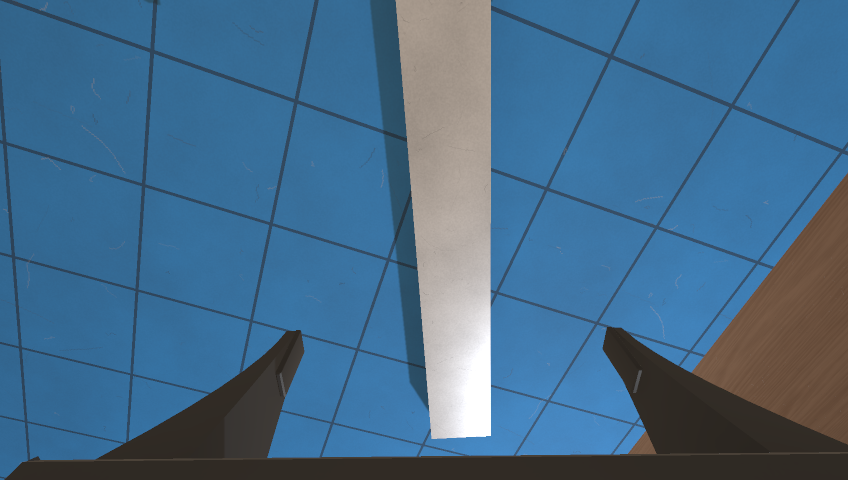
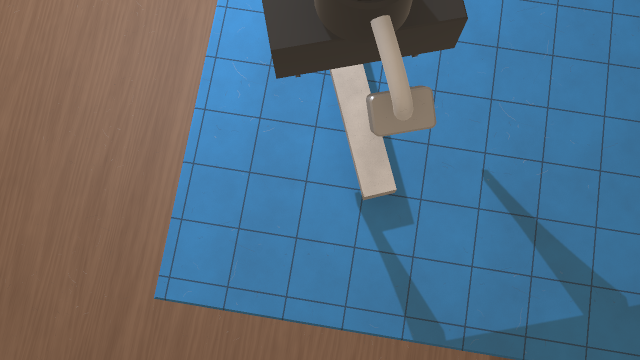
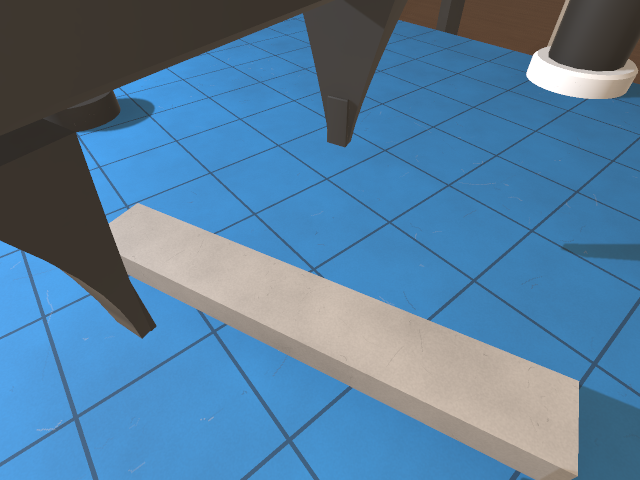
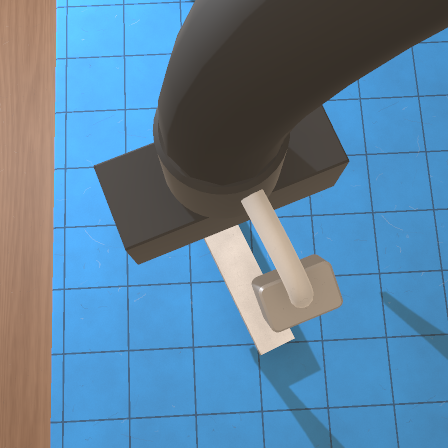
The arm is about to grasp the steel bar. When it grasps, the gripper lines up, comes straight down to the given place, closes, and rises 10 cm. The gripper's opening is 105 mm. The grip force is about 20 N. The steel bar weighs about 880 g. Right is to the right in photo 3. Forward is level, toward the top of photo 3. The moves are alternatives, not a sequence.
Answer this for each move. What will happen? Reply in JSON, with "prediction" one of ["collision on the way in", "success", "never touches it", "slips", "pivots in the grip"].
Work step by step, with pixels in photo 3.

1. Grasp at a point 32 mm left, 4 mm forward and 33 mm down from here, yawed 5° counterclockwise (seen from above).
Open fingertips: (98, 369) and (264, 196)
Their height above the table: 25 mm
Way in: clear.
Between the pads: nothing. They close 9 mm short of it.
Answer: {"prediction": "never touches it"}

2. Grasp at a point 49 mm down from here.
Open fingertips: (191, 393) and (333, 226)
Their height above the table: 9 mm
Way in: clear.
The fingers overlap it by 7 mm from their tips.
Width at the pads: 32 mm
Once gripped, the pads press on it head-on.
Weight: about 880 g
Center of mass: (292, 309), 10 mm horizontally from the middle of where it's gripped
The pads can hold that.
Answer: {"prediction": "success"}

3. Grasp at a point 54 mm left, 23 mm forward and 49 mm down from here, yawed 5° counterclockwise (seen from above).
Open fingertips: (83, 342) and (235, 197)
Their height above the table: 9 mm
Way in: clear.
The fingers overlap it by 7 mm from their tips.
Width at the pads: 32 mm
Once gripped, the pads press on it head-on.
Weight: about 880 g
Center of mass: (292, 309), 68 mm horizontally from the middle of where it's gripped
That's more twist than the pads can resist.
Answer: {"prediction": "pivots in the grip"}
